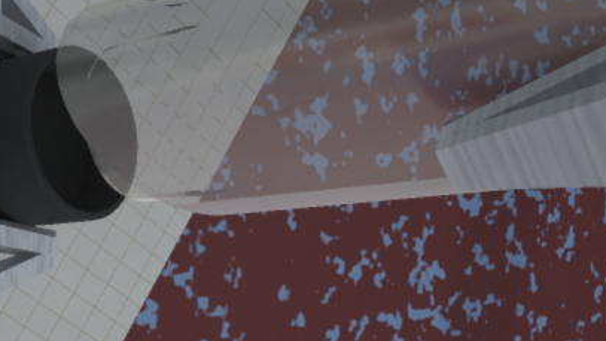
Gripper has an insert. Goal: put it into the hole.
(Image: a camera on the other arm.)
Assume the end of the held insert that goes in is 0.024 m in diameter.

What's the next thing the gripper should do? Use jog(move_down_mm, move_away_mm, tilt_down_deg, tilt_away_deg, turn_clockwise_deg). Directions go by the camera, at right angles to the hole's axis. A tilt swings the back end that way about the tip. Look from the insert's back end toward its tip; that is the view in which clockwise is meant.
jog(0.4, -0.2, 0, 0, 0)
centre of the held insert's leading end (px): (131, 123)
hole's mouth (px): (86, 133)
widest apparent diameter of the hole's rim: 161 px
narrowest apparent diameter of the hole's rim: 100 px
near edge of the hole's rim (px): (33, 142)
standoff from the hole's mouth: 9.0 mm
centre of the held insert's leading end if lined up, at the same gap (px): (131, 126)
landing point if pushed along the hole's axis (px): (86, 131)
